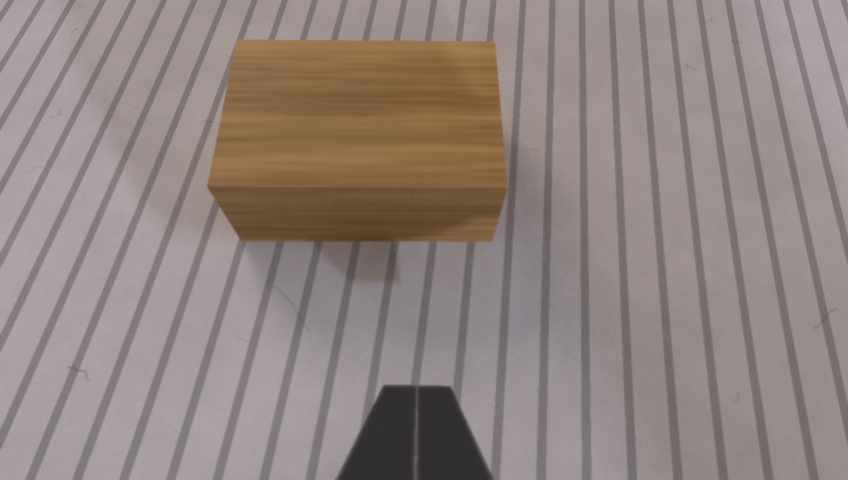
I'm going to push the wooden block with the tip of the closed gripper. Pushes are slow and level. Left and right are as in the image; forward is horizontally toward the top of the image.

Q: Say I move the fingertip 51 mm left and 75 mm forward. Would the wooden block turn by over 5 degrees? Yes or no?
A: Yes

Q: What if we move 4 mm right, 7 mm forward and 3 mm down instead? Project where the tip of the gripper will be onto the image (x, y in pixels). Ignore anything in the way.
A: (436, 369)
